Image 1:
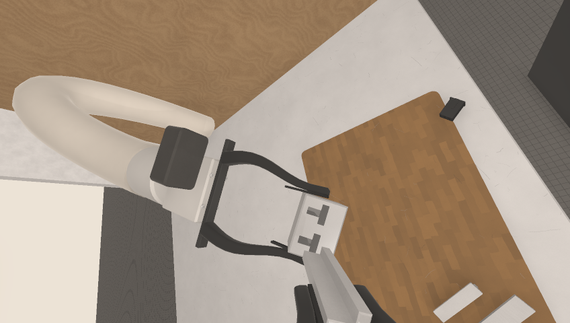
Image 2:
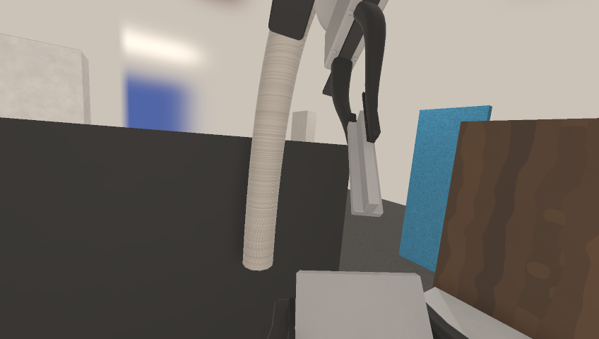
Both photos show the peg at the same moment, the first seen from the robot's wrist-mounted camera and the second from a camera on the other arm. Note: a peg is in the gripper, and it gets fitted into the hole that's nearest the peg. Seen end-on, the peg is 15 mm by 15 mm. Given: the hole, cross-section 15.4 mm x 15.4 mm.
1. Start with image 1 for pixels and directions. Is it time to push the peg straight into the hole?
No. Swing the peg's back end 4.8° closer to the camera, pivoting on its tip. Turn it 3.0° clockwise, as seen from its back end. Shift the peg 0.8 mm left and 1.3 mm closer to the camera. Then push it straight in.
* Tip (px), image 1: (314, 256)
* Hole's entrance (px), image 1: (308, 242)
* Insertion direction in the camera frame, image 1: [0.02, 0.06, 1.00]
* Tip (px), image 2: (369, 210)
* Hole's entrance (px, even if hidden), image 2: (377, 275)
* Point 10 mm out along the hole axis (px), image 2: (374, 251)
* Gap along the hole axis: 30.3 mm
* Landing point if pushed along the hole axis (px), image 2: (378, 276)
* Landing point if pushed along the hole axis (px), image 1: (309, 243)
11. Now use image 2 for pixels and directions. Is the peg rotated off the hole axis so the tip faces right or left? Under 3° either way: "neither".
neither
